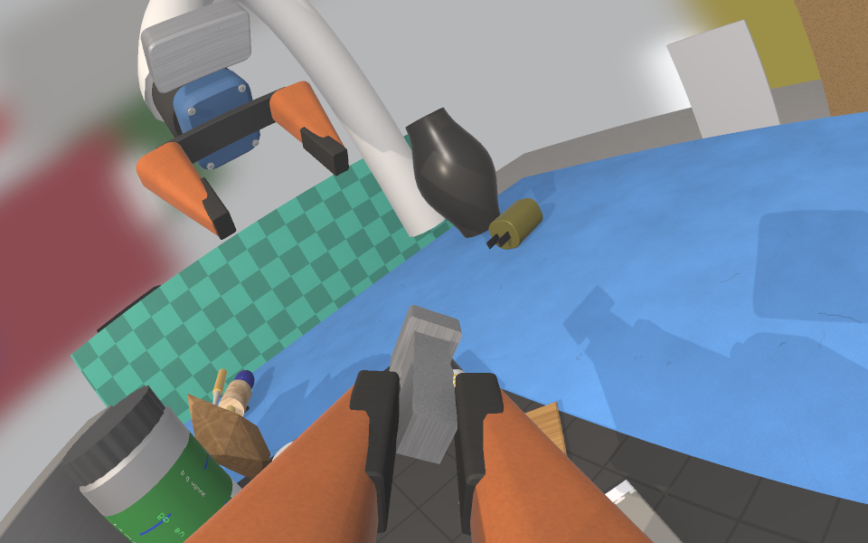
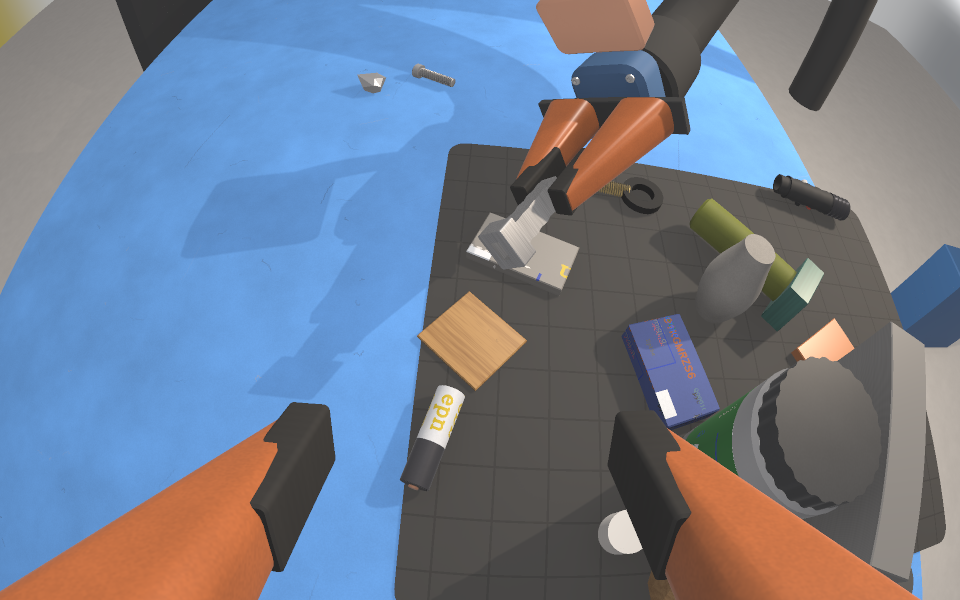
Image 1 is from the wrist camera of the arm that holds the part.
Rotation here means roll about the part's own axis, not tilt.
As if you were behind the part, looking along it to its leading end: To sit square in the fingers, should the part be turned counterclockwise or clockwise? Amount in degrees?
19 degrees counterclockwise
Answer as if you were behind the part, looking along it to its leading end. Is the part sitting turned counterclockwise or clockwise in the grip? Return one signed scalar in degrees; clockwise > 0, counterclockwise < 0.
19
